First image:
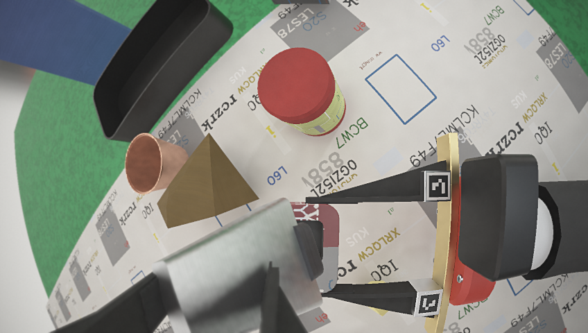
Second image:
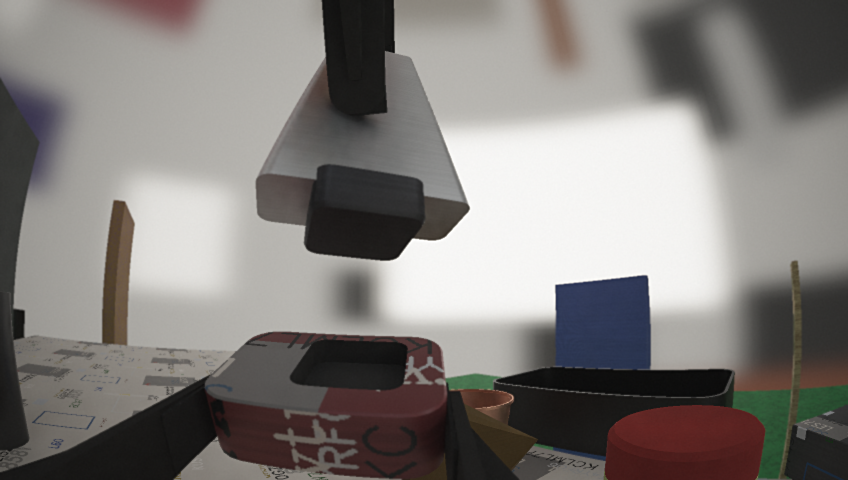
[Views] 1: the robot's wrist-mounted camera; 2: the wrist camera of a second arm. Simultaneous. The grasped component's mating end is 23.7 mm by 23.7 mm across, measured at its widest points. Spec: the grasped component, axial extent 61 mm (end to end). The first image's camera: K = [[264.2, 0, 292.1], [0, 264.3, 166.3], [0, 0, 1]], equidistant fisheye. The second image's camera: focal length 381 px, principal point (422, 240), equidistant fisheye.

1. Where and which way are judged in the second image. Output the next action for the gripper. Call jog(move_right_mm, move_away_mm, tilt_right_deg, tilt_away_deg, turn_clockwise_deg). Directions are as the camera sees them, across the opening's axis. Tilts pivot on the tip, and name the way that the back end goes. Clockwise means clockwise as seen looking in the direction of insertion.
jog(-2.7, -2.7, -3, -34, 21)

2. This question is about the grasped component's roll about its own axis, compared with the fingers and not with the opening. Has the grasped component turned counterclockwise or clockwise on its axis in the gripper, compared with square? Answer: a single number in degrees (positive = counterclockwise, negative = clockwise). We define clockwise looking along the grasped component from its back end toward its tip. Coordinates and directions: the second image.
22
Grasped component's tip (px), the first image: (295, 252)
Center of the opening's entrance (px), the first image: (300, 242)
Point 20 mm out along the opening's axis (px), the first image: (302, 252)
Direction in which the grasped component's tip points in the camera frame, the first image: [0.55, -0.01, 0.83]
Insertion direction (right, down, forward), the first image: [-0.01, 0.05, 1.00]
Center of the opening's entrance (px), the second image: (352, 361)
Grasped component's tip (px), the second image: (360, 237)
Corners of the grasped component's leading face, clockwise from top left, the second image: (313, 204), (427, 220), (395, 262), (304, 252)
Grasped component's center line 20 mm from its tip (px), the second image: (363, 163)
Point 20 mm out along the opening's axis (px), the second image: (348, 276)
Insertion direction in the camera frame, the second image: [-0.01, 0.99, 0.14]
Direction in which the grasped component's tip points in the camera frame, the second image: [0.04, 0.90, -0.44]
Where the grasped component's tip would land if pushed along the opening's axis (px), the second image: (364, 356)
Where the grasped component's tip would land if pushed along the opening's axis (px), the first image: (294, 238)
